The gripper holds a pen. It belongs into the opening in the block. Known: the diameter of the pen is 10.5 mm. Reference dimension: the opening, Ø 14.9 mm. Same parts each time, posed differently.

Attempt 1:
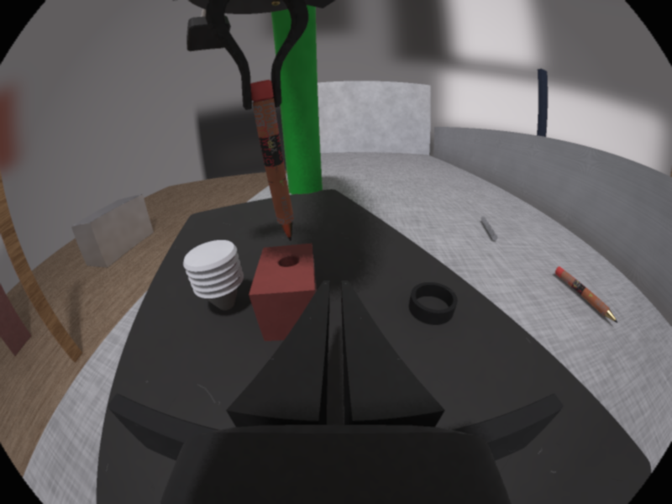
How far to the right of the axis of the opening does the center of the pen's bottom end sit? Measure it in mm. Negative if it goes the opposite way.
3.2
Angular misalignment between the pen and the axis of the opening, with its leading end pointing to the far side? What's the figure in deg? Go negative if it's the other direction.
13
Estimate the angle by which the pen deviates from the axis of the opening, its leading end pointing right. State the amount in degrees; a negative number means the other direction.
4

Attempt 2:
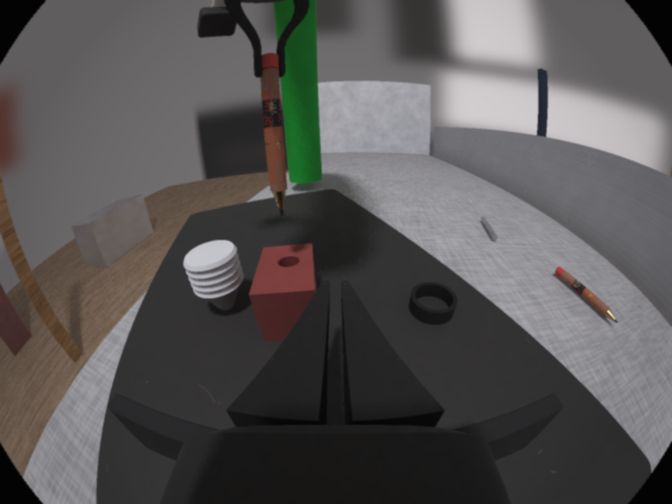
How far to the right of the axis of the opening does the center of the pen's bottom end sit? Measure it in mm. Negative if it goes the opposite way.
0.0
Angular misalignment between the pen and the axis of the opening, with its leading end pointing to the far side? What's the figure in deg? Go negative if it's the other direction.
0
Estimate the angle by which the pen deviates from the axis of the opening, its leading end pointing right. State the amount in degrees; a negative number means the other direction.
0

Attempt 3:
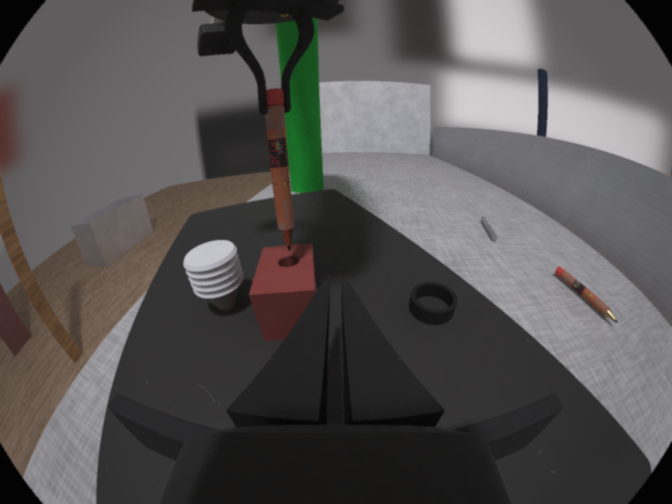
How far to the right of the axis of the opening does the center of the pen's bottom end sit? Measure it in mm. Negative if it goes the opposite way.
1.7
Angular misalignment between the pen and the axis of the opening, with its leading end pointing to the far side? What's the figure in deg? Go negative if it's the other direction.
0
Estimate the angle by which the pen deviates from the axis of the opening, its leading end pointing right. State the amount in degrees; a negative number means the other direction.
0

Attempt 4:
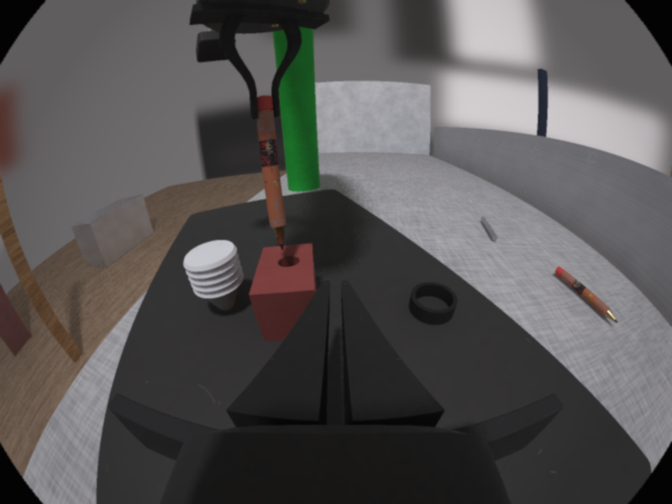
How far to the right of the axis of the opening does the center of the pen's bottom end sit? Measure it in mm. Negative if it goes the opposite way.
-3.1
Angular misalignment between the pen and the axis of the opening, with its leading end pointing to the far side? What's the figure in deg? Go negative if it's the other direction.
-8
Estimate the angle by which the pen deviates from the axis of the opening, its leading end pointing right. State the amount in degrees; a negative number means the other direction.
1

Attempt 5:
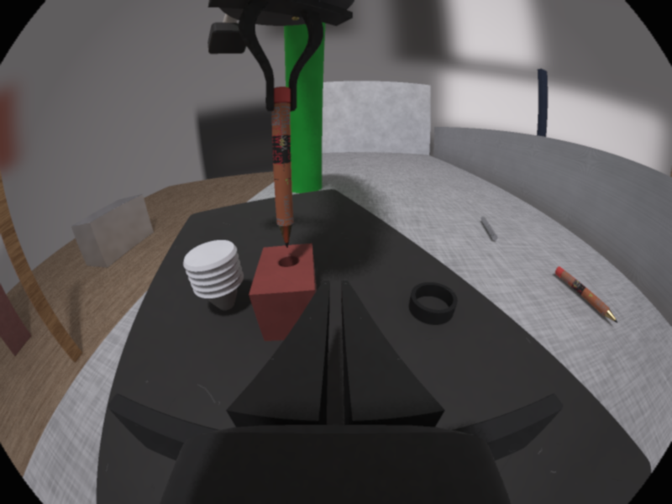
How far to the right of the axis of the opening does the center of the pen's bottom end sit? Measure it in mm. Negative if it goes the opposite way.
0.4
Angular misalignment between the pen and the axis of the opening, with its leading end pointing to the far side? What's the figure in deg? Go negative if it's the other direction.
-2
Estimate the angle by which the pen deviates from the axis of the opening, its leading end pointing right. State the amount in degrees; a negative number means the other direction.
-3

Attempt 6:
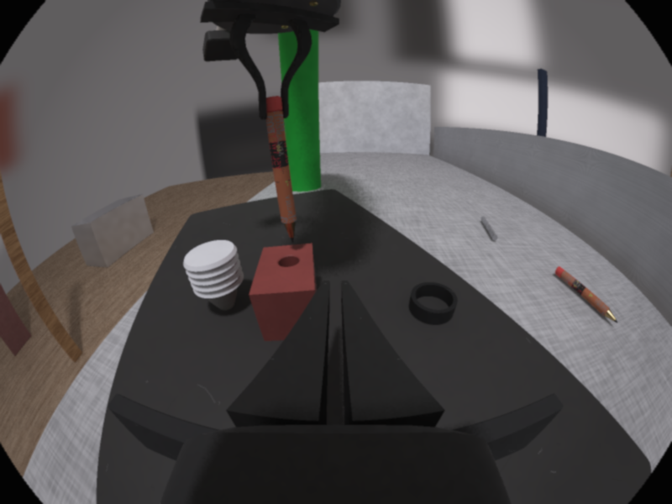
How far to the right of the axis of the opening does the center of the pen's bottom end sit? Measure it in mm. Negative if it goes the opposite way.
4.8
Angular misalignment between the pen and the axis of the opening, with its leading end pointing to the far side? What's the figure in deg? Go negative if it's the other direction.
1
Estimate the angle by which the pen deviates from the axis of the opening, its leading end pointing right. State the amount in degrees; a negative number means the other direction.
2

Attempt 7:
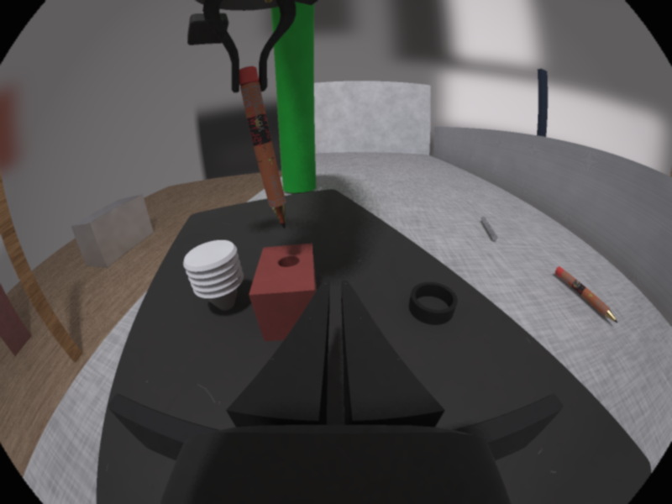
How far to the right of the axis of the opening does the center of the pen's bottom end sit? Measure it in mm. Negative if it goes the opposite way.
0.4
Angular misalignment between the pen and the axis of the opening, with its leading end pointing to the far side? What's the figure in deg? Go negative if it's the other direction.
3
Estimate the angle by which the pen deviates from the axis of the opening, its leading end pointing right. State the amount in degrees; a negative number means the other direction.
7

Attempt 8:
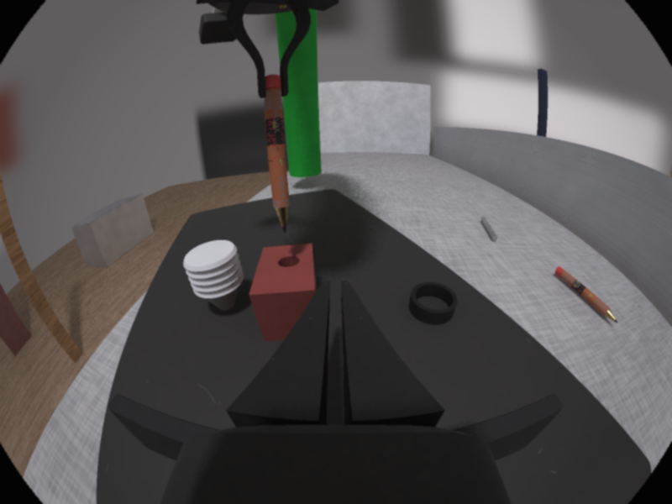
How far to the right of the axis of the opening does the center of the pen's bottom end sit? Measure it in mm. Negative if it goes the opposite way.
0.3
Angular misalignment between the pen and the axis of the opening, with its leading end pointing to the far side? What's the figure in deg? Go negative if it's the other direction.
-7
